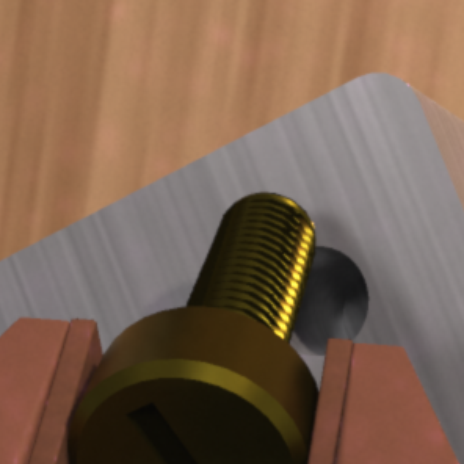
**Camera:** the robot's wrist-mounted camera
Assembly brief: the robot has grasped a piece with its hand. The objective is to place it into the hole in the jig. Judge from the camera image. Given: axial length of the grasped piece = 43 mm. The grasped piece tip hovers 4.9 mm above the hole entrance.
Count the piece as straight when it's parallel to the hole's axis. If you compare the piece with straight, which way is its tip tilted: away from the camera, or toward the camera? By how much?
Away from the camera, 19.7 degrees
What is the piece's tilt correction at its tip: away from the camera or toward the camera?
The tip needs 19.7° toward the camera.
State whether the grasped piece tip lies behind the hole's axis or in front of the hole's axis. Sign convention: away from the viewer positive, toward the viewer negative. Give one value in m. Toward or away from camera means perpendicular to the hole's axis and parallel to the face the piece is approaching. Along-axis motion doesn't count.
0.0046
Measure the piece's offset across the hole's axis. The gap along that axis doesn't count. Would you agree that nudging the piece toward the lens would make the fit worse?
No
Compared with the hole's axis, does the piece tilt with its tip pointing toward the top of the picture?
Yes
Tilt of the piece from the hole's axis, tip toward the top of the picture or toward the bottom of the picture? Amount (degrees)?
Up, 27.2°
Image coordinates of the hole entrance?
(316, 301)
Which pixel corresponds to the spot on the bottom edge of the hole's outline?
(305, 354)
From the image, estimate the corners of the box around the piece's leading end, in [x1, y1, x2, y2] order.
[221, 191, 316, 279]
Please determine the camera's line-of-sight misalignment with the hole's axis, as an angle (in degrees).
21.1°
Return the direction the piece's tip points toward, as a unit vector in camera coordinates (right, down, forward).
[0.05, -0.56, 0.83]
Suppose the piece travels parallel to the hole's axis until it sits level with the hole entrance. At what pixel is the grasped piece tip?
(287, 241)
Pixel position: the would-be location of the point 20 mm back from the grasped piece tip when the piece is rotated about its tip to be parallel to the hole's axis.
(181, 211)
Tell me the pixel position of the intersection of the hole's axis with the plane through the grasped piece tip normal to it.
(299, 297)
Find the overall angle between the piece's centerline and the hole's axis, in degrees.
33.1°
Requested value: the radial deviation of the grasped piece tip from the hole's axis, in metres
0.0070 m
